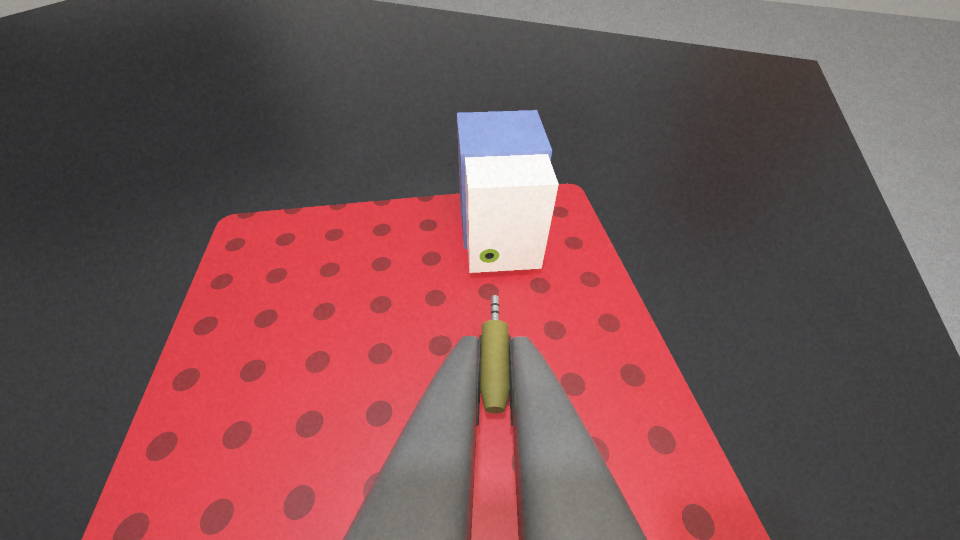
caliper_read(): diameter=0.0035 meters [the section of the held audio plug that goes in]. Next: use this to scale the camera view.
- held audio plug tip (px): (495, 296)
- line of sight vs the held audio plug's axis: 55.5 degrees
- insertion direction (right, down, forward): [-0.09, -0.76, 0.65]
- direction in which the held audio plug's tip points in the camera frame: [0.03, -0.78, 0.62]
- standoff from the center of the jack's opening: 20.6 mm
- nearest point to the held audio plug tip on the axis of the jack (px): (494, 293)
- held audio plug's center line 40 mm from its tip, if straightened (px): (508, 391)
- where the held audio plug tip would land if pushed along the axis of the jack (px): (489, 259)
